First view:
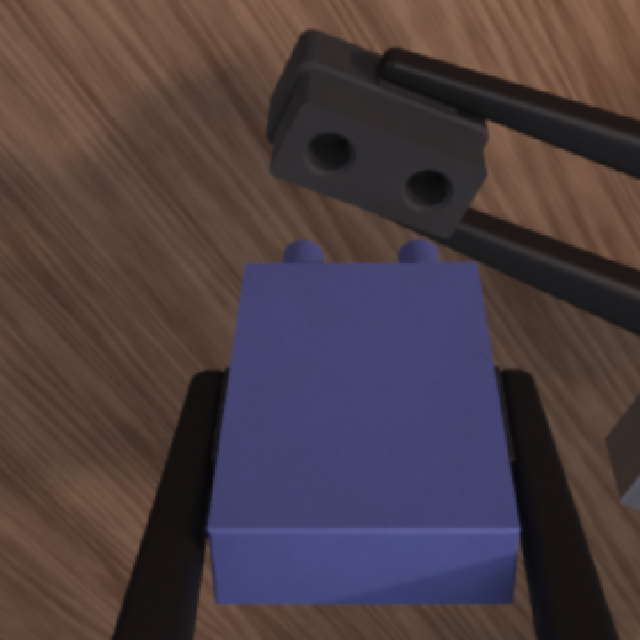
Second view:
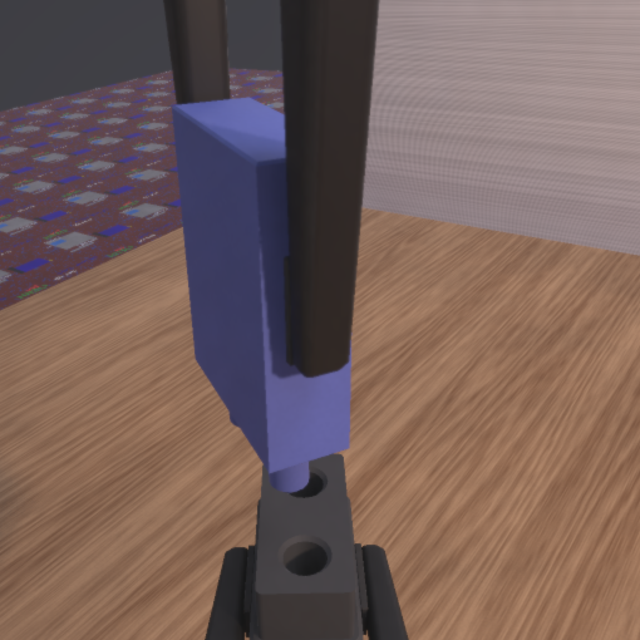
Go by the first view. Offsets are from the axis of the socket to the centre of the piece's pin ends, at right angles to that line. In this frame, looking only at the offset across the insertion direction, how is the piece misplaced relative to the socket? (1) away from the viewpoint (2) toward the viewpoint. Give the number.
1
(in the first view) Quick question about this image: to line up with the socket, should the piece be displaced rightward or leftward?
It should be displaced rightward.
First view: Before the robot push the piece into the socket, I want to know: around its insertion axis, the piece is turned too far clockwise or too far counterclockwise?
Too far counterclockwise
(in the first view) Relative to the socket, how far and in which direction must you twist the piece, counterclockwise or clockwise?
Twist it 24.5° clockwise.
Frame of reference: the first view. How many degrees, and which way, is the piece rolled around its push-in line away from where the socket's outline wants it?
24.5° counterclockwise.
